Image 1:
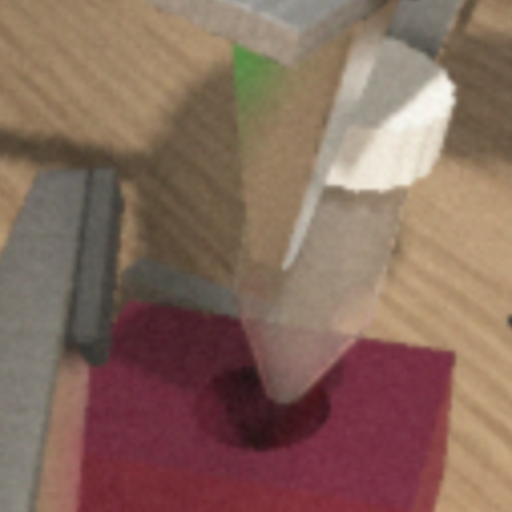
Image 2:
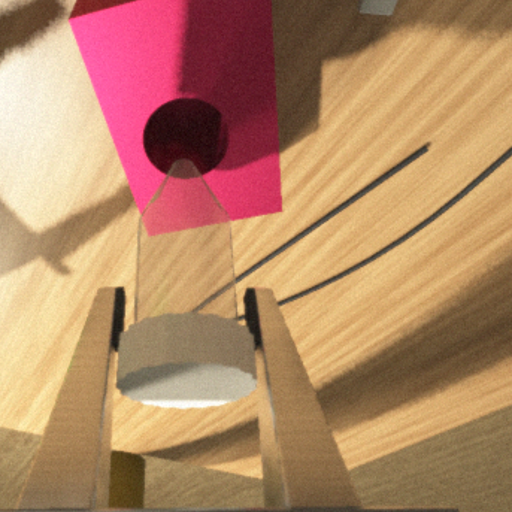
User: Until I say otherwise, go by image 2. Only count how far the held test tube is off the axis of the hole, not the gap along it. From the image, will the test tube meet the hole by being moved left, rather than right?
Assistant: No

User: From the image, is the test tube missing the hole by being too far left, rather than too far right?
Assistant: Yes

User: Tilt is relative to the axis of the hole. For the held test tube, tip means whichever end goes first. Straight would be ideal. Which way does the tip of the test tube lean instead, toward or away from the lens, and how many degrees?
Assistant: Toward the lens, 11°

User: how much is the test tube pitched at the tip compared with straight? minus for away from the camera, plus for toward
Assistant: +11°

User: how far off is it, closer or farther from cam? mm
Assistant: farther, 5.4 mm
